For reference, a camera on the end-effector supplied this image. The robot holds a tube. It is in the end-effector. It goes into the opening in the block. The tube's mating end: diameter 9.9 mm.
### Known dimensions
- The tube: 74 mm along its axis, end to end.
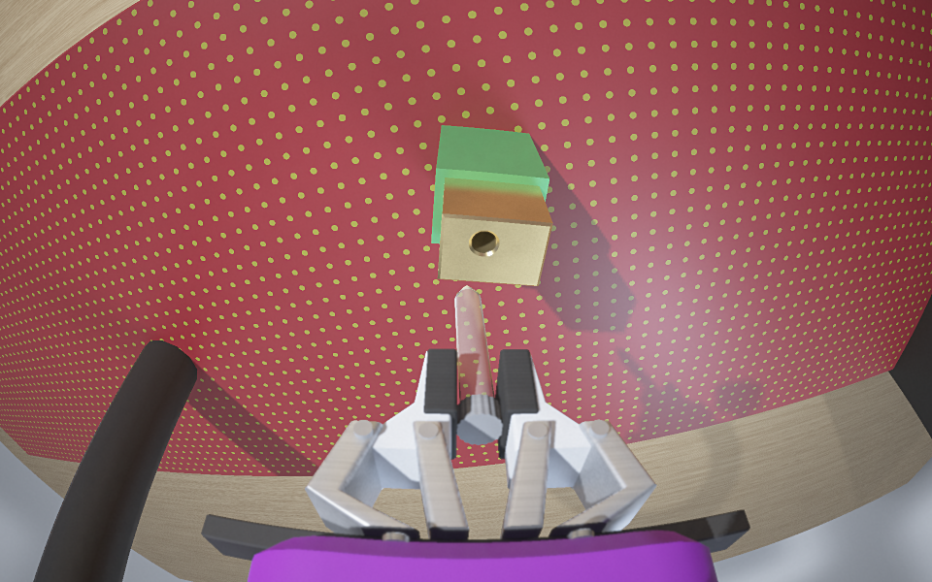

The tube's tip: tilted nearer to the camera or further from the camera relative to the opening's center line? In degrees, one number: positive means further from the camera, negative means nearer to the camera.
+7
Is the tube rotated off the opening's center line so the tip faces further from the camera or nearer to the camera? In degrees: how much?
7° further
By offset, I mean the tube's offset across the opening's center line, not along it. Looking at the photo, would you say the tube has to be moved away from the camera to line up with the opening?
Yes
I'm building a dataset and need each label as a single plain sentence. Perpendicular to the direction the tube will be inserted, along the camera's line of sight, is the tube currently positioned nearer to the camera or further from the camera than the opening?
It is positioned nearer to the camera.
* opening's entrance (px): (484, 243)
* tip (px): (466, 288)
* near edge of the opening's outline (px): (483, 232)
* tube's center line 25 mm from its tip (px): (470, 324)
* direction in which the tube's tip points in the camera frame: [-0.04, -0.51, 0.86]
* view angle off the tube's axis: 30°
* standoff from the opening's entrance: 35 mm
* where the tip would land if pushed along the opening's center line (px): (465, 242)
